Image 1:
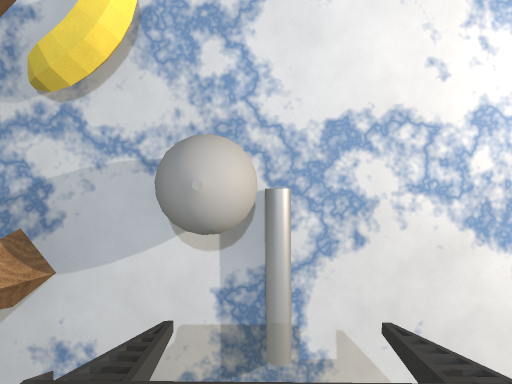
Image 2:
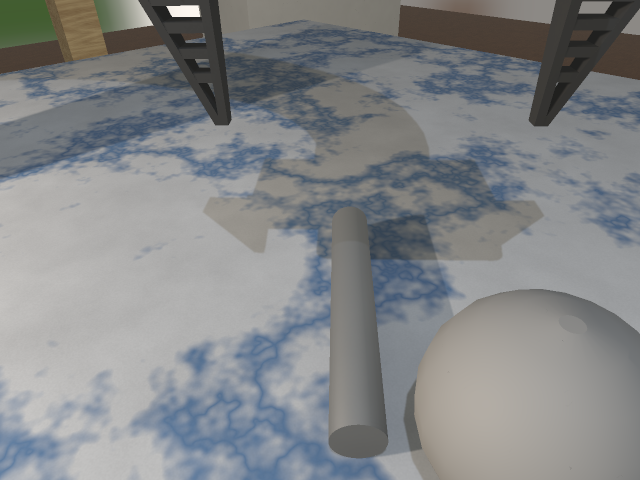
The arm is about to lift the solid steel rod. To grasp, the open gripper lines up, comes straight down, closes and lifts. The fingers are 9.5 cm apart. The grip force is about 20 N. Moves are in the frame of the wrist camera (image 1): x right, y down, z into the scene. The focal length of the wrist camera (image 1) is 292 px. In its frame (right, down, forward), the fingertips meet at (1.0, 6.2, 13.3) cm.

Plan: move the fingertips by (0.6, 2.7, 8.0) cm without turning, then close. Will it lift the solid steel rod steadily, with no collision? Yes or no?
Yes

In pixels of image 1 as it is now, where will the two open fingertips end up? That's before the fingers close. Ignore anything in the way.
(212, 313) and (342, 314)

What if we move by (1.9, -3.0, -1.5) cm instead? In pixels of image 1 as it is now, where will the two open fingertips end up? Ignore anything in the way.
(211, 269) and (445, 270)

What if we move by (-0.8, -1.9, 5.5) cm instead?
(185, 257) and (332, 258)

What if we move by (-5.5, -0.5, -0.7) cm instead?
(41, 323) and (261, 325)

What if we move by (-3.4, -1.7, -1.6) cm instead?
(77, 301) and (313, 303)

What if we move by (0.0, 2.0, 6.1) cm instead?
(199, 314) and (342, 315)

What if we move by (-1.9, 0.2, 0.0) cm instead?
(132, 329) and (340, 331)

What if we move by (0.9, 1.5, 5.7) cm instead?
(212, 309) and (358, 310)
